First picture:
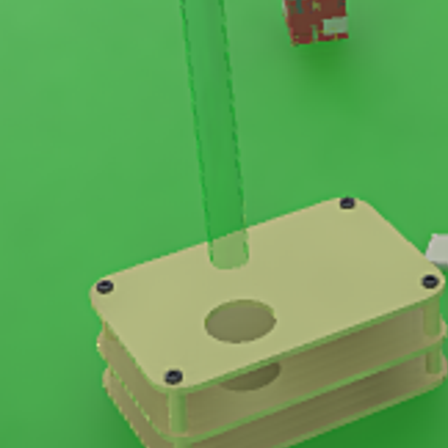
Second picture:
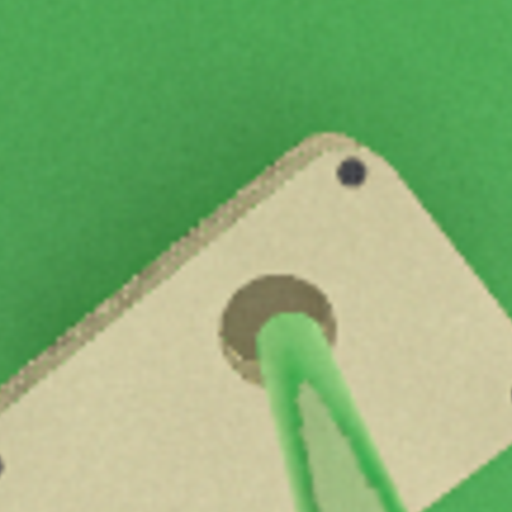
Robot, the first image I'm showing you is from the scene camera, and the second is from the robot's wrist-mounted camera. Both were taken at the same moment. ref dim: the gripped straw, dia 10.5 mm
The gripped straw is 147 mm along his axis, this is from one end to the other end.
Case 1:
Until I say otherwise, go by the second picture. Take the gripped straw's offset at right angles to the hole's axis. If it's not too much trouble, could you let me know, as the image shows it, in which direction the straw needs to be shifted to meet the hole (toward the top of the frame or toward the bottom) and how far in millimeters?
Toward the bottom of the frame, 3 mm
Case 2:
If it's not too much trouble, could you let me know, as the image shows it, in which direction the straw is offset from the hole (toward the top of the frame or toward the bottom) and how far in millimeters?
Toward the top of the frame, 3 mm
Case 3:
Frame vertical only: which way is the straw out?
Toward the top
